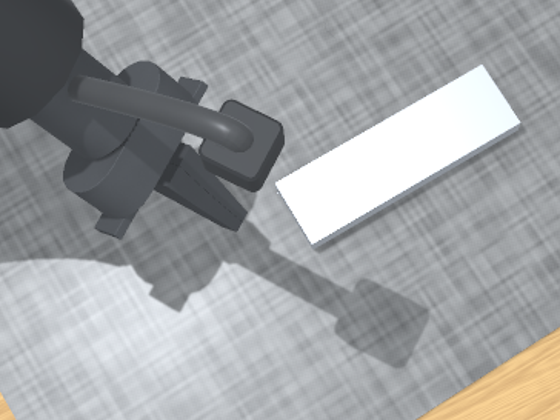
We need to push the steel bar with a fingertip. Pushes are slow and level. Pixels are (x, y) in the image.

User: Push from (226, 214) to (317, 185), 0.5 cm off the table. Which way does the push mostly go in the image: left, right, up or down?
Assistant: right

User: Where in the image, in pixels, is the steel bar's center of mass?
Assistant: (398, 156)

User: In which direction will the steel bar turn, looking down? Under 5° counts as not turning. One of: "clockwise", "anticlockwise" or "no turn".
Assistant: no turn
